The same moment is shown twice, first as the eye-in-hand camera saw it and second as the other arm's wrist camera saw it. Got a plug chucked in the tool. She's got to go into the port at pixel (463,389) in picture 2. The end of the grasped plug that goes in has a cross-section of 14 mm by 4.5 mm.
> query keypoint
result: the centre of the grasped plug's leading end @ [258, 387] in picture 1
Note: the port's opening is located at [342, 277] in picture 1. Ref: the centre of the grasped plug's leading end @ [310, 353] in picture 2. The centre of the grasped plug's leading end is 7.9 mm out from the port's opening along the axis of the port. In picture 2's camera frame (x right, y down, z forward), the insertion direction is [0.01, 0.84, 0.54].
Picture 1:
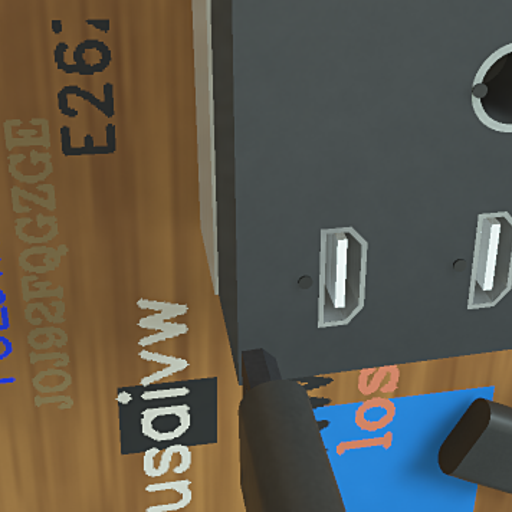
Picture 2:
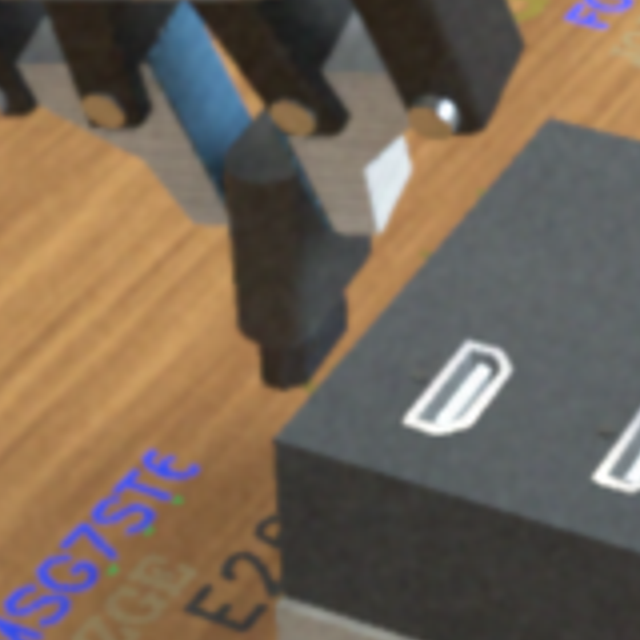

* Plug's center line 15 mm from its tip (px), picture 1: [283, 478]
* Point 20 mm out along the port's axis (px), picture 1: [385, 370]
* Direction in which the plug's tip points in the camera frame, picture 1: [-0.24, -0.48, 0.85]
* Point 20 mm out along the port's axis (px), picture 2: [461, 241]
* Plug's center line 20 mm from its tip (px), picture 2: [300, 208]
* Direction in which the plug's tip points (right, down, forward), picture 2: [0.03, 0.80, 0.60]
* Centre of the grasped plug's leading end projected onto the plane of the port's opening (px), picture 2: [312, 410]
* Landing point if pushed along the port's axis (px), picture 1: [249, 349]

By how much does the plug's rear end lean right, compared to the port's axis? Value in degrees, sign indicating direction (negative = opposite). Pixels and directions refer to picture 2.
-0.8

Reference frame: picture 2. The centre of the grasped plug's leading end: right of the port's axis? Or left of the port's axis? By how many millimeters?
Left, 16.6 mm

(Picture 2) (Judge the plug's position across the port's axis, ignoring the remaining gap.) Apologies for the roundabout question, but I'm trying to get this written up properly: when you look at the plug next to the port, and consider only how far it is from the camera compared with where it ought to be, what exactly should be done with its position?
Move it farther from the camera

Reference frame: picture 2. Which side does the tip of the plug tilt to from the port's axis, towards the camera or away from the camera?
Away

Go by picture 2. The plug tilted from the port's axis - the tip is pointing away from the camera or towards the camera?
Away

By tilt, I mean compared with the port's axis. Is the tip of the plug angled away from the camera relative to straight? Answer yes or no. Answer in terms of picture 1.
no

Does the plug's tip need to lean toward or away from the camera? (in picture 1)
It needs to lean away from the camera.

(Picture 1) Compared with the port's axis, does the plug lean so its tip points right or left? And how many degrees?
Left, 0.1°
